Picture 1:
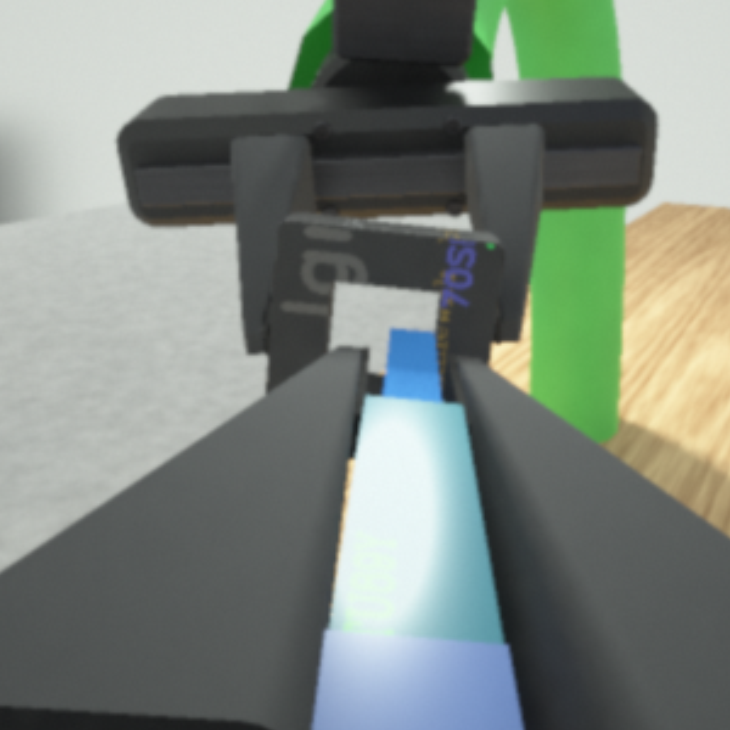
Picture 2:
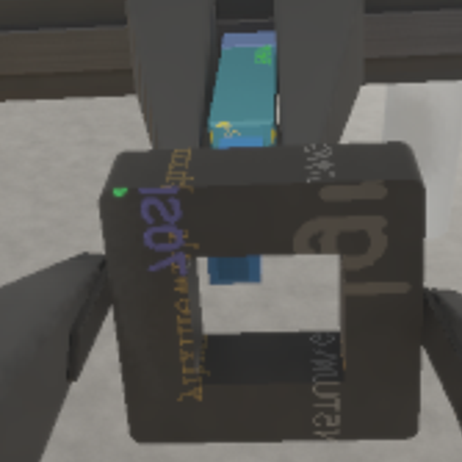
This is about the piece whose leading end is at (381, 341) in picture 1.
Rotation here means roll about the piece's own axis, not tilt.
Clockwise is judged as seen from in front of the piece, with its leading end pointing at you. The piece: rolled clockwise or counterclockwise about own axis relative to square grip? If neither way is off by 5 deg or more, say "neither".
Clockwise

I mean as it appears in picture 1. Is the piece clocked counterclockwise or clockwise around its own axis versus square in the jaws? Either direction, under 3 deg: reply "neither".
Clockwise

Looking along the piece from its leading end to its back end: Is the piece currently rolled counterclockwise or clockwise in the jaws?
Clockwise
